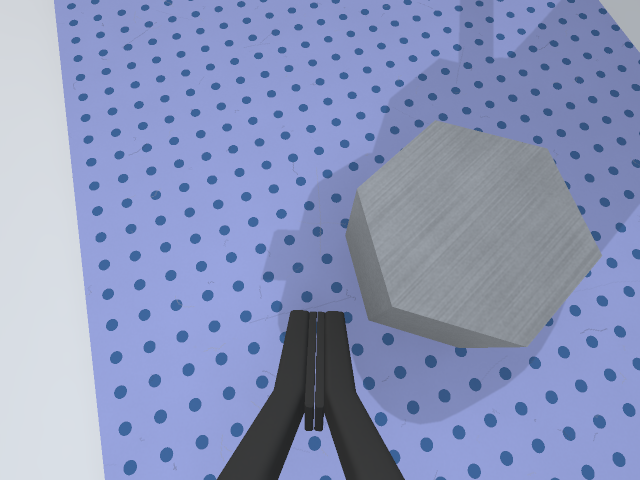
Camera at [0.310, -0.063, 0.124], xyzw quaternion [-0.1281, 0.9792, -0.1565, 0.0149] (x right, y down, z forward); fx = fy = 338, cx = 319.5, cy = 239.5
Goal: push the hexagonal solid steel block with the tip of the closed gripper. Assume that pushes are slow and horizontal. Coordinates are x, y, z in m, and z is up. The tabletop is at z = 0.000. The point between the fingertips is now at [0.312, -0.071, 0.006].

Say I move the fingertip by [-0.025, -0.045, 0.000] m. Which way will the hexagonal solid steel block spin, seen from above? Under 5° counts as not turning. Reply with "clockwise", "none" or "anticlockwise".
clockwise

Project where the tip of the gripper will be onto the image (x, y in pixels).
[411, 221]

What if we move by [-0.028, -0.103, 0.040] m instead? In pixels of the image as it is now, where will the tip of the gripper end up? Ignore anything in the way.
[486, 12]

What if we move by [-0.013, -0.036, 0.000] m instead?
[374, 236]
